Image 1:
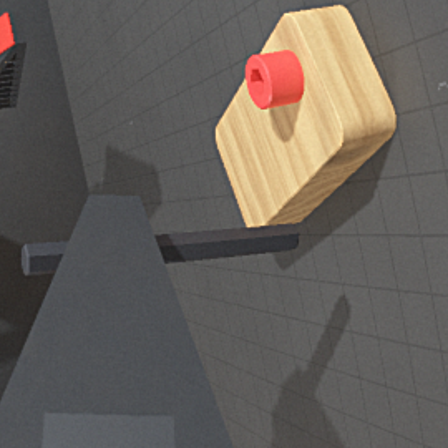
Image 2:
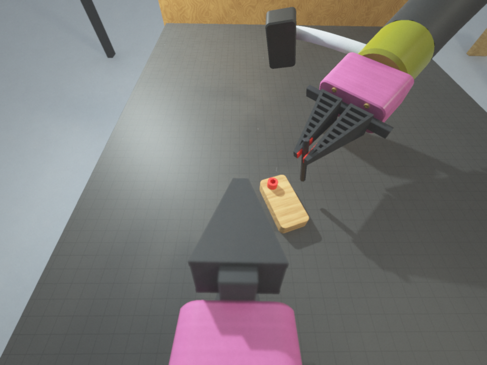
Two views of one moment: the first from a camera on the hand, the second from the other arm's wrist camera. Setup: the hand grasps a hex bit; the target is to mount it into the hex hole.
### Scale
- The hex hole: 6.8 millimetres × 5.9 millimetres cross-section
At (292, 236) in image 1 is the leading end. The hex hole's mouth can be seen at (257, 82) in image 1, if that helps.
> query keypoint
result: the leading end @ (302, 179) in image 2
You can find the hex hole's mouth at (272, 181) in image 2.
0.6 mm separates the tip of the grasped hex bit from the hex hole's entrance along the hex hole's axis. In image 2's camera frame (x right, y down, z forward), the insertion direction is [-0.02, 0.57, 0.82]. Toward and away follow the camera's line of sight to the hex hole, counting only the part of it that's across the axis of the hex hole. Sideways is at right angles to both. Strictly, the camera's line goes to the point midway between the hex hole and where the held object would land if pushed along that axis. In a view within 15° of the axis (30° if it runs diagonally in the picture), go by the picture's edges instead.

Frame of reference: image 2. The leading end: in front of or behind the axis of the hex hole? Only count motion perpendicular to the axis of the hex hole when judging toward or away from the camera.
behind

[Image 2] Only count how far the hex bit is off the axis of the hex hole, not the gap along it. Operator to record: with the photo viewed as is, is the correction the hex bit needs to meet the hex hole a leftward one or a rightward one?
Leftward

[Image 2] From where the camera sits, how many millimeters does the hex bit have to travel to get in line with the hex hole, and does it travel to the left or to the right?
30 mm, to the left

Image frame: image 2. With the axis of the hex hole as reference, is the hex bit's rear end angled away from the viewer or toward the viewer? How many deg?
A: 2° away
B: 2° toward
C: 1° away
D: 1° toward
A

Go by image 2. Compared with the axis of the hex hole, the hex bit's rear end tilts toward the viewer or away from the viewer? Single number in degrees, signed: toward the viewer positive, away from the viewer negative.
-2

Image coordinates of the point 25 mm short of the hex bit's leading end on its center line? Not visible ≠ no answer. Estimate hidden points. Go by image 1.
(183, 247)

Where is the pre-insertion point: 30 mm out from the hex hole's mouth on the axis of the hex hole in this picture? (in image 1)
(121, 109)

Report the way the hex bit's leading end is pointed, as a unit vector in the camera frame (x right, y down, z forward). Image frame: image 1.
[0.94, -0.02, 0.35]

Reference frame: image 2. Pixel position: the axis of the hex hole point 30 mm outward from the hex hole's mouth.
(276, 163)

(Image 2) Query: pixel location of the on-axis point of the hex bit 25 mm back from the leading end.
(304, 163)

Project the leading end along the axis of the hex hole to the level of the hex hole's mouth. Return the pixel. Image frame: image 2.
(302, 180)

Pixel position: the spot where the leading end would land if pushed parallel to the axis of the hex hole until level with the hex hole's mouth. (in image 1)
(295, 236)
